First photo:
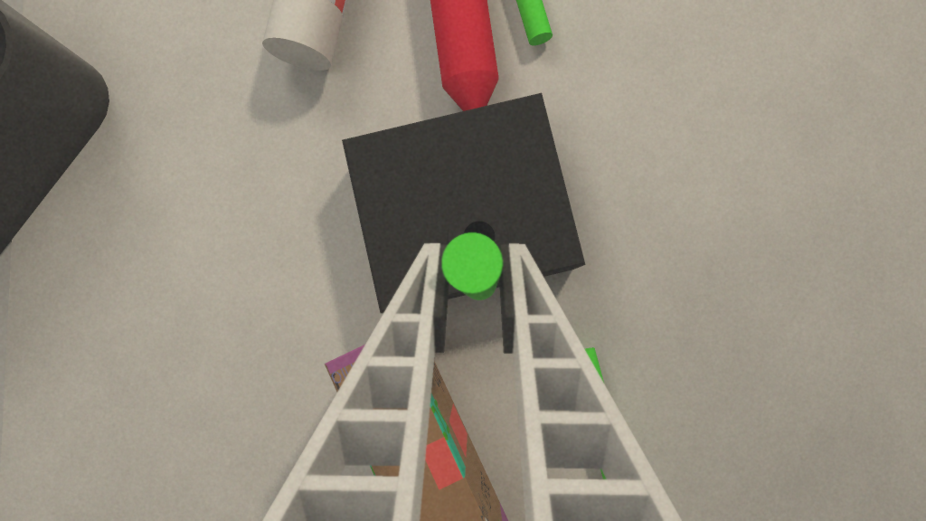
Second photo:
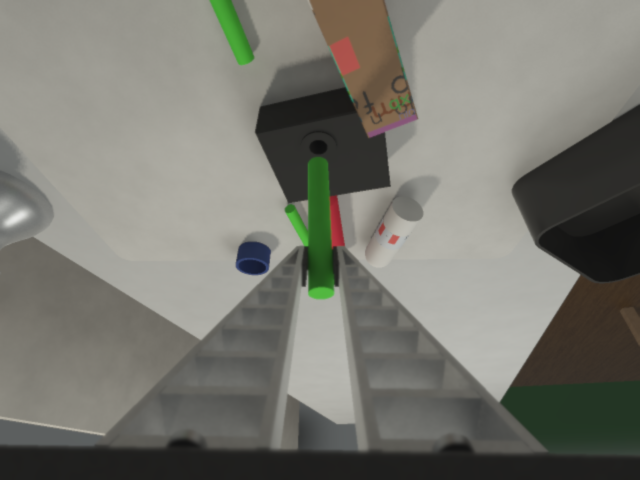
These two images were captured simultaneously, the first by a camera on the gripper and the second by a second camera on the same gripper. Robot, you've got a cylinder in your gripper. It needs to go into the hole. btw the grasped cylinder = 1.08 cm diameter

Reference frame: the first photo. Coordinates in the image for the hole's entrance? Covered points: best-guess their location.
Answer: [479, 236]
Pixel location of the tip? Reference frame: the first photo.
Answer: [479, 283]
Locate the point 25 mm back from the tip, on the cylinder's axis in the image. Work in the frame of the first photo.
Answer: [477, 278]
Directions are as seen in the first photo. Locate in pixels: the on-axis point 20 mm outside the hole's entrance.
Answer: [479, 229]
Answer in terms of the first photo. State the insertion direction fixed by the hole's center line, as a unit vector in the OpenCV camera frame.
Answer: [0.02, 0.08, 1.00]
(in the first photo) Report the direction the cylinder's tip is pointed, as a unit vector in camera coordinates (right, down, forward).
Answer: [0.05, 0.08, 1.00]
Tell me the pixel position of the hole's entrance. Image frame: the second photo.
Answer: [318, 147]
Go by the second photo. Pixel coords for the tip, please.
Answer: [318, 164]
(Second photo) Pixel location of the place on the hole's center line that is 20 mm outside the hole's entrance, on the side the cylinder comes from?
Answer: [318, 168]
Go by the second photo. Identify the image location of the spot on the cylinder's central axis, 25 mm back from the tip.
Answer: [318, 198]
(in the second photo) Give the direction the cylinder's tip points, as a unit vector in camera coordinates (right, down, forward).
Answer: [-0.01, -0.80, 0.60]
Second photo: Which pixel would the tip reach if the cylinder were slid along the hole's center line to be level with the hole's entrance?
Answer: [318, 121]
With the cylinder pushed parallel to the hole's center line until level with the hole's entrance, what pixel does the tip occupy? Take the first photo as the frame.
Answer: [478, 287]
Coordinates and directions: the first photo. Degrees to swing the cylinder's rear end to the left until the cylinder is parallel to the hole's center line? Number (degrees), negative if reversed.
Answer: -2
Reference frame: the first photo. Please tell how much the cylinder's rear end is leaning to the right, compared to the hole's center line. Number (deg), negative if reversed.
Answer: -2
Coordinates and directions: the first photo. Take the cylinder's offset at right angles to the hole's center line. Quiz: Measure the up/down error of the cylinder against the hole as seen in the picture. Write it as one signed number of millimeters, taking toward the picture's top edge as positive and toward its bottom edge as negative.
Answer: -19.5 mm
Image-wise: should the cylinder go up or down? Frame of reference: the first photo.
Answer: Up
